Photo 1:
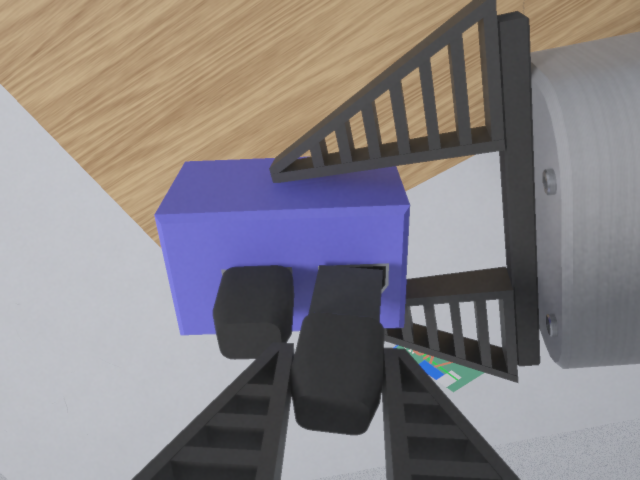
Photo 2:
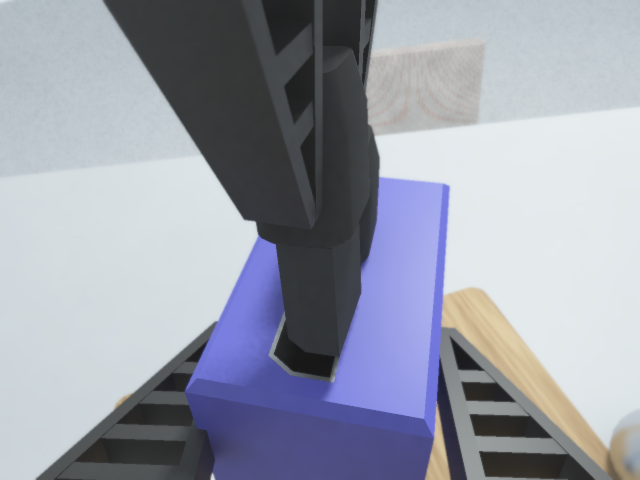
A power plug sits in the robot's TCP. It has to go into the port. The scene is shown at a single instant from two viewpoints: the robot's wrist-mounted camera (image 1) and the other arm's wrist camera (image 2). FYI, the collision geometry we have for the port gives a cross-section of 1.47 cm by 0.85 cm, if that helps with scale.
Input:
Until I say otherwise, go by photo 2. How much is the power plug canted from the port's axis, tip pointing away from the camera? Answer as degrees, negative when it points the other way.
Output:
-9
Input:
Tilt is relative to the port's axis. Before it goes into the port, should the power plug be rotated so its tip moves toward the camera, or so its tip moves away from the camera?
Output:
It should be rotated so its tip moves away from the camera.
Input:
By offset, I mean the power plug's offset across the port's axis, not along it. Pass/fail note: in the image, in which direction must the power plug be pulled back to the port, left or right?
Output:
Left
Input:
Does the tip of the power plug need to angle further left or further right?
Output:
Further left
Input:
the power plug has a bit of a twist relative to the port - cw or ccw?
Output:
cw
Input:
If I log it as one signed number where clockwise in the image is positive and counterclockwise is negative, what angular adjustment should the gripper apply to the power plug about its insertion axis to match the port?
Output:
-3°
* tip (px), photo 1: (350, 280)
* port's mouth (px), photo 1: (353, 282)
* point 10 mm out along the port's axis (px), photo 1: (356, 309)
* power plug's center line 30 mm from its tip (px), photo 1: (335, 385)
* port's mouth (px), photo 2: (311, 330)
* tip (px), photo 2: (324, 320)
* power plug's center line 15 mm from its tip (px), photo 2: (317, 230)
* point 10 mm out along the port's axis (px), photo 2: (308, 282)
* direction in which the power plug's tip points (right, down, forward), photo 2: [0.07, 0.85, 0.53]
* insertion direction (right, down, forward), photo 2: [0.03, 0.75, 0.66]
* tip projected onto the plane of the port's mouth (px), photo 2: (325, 328)
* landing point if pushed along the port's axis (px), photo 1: (349, 275)
